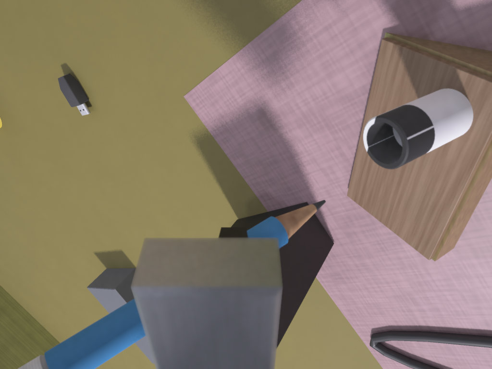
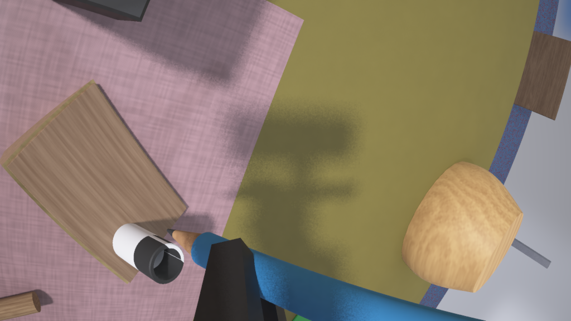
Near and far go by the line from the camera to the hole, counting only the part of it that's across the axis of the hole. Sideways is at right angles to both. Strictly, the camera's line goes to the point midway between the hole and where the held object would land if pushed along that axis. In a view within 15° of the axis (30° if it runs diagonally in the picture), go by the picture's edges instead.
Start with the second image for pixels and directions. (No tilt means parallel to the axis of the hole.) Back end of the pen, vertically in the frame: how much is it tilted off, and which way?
2°, down
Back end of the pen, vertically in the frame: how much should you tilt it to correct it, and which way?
2°, up
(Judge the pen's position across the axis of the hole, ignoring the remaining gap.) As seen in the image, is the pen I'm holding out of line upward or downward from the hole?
upward
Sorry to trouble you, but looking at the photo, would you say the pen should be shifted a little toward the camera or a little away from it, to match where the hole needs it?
away
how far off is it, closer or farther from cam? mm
closer, 16.7 mm
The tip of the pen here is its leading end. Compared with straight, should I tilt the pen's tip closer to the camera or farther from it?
Closer to the camera.
